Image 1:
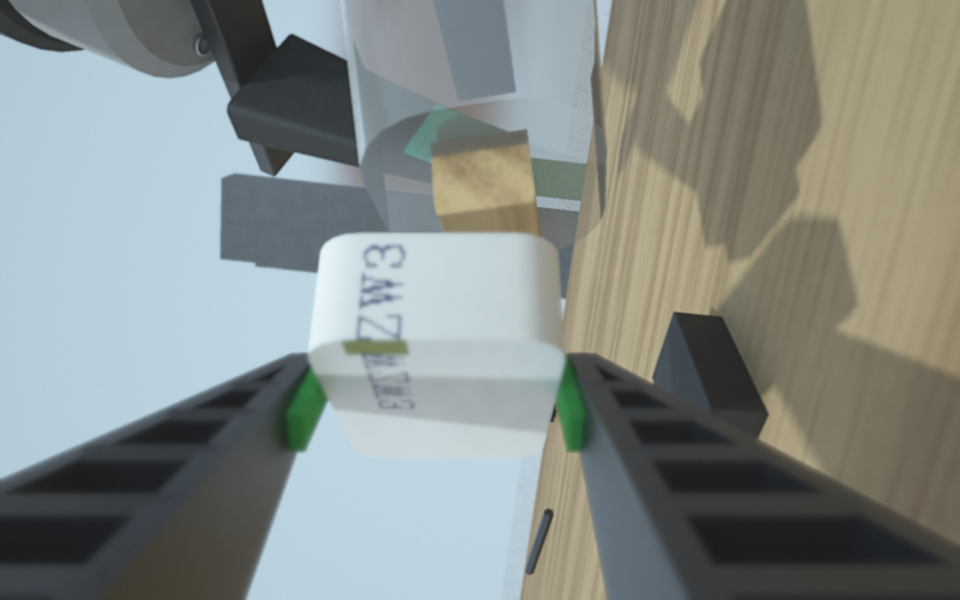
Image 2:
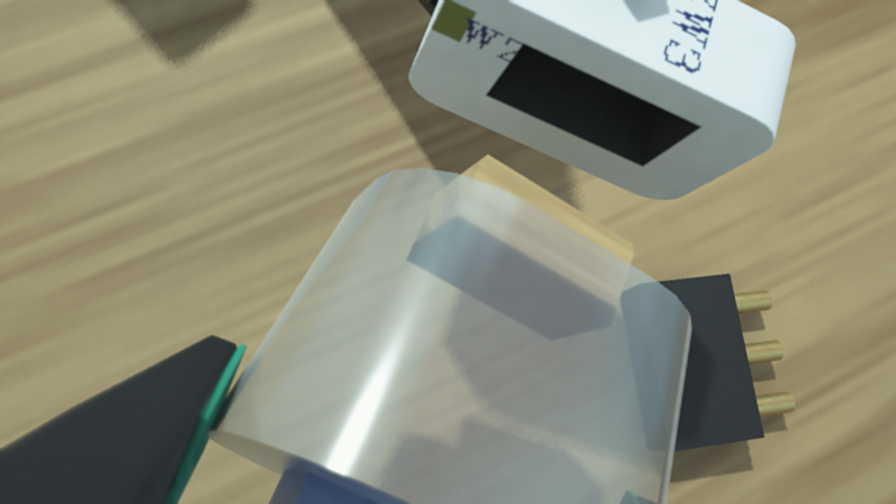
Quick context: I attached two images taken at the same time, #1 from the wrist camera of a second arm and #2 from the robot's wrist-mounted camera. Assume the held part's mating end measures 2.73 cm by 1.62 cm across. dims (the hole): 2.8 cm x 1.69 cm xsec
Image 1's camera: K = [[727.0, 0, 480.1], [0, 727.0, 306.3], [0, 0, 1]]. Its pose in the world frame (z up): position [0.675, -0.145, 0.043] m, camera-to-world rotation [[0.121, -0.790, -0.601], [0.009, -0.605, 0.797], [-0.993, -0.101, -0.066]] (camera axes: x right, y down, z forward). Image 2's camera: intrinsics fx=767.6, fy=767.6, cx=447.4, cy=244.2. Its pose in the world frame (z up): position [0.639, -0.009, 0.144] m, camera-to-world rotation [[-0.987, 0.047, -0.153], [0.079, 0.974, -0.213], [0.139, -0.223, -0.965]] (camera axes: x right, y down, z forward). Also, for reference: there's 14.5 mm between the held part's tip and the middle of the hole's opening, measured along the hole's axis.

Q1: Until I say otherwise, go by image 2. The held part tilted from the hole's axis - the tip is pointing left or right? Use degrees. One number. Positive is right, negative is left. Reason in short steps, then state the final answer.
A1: Tip at [535, 214]
30 mm back along its center line: [465, 394]
If it were straight, that would be at [474, 401]
The difference has a component of 10.0 px left
At about 7.16 px/mm, that's 10.0 / 7.16 = 1.4 mm
Its tail end leans asin(1.4 / 30) = 3° that way, so its tip points right
Answer: 3
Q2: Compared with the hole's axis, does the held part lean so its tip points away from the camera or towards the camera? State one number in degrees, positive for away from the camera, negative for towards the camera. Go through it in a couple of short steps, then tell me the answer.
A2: If it were straight, the held part would be seen about 68° from end-on
It's seen about 63° from end-on
Its tail end leans 68 - 63 = 5° towards the camera, so its tip points away from the camera
Answer: 5
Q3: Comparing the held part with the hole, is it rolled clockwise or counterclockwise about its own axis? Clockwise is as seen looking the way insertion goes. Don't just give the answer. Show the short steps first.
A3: Across its tip, its midline runs from [464, 171] to [601, 254]
Matched to the hole, that would run from [460, 176] to [607, 251]
So it's rolled about 8° clockwise
Answer: clockwise
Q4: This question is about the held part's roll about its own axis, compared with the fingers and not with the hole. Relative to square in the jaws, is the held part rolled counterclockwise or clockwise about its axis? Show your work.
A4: Across its tip, its midline runs from [464, 171] to [601, 254]
Square in the fingers, that would run from [460, 176] to [607, 251]
So it's rolled about 8° clockwise
Answer: clockwise
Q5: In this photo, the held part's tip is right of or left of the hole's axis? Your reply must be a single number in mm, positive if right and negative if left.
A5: -2.9
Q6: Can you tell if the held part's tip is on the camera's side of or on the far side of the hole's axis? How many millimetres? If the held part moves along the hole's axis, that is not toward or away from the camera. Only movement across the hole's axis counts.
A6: far side, 9.3 mm
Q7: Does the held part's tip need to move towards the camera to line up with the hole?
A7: yes
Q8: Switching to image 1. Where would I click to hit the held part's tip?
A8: [495, 247]
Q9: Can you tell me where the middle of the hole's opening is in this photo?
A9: [437, 321]
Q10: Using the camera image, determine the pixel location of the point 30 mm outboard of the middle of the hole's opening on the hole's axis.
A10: [441, 178]
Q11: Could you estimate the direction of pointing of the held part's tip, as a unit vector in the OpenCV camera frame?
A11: [0.07, 0.91, -0.42]
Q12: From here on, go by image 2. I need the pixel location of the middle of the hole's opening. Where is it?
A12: [588, 110]
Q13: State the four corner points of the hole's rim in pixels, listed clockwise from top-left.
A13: [523, 42], [702, 126], [642, 166], [485, 95]
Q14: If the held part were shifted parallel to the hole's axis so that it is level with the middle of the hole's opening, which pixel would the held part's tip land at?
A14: [561, 134]
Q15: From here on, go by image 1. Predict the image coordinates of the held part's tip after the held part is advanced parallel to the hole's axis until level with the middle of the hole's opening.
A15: [495, 321]
